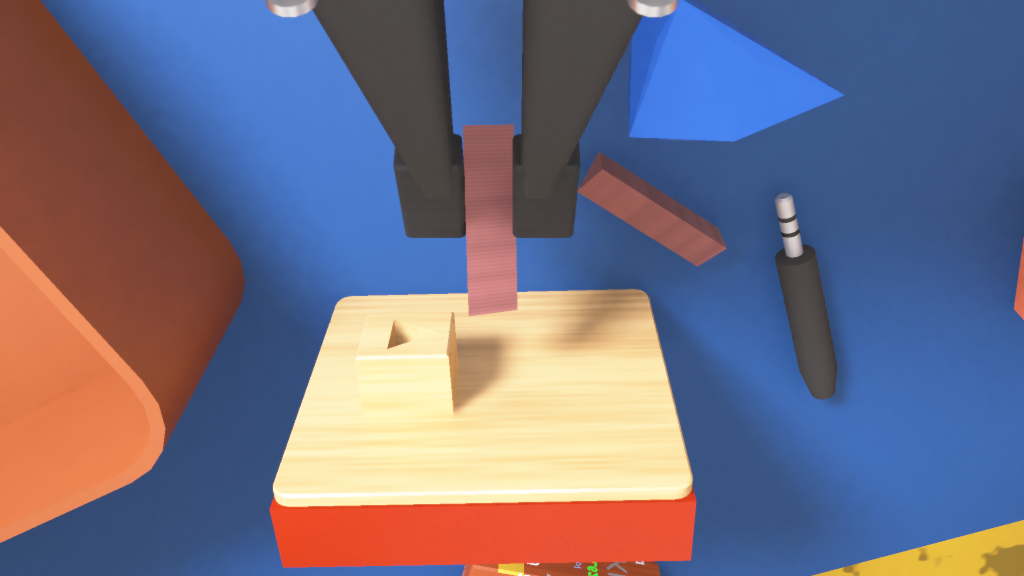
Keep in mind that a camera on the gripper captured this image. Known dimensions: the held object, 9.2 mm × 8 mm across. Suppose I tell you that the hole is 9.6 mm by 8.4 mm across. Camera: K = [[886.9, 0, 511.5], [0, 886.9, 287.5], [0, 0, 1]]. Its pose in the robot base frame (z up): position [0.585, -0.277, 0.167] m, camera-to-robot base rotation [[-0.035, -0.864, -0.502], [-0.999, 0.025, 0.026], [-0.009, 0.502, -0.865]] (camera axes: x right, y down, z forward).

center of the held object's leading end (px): [485, 310]
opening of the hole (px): [406, 333]
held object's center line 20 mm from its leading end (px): [482, 191]
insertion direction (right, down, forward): [0.03, 0.86, 0.50]
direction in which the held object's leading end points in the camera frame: [0.02, 0.99, 0.17]
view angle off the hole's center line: 58°
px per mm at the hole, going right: 5.7
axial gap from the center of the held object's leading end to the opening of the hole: 6.7 mm
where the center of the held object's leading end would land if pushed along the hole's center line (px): [487, 343]

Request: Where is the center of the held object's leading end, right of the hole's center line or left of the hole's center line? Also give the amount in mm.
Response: 14.0 mm right

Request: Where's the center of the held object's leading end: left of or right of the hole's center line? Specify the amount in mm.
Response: 14.0 mm right

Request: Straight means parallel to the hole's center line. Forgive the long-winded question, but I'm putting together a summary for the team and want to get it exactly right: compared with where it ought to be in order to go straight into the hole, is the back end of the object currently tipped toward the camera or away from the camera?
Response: Away

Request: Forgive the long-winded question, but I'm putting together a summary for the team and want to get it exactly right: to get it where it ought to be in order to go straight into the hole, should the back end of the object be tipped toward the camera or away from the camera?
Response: Toward

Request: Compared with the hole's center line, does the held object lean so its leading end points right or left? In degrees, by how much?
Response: 3° left

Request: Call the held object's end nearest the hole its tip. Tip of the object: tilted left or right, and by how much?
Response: Left by 3°

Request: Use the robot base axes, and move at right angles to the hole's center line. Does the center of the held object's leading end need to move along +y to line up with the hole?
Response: yes

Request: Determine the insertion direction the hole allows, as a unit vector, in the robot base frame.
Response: [-1.00, 0.00, 0.00]

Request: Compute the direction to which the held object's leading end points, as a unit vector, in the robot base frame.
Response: [-0.94, 0.01, 0.35]

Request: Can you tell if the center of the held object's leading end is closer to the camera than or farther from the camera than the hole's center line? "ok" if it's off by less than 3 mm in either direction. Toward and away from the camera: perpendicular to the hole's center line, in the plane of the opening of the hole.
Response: closer
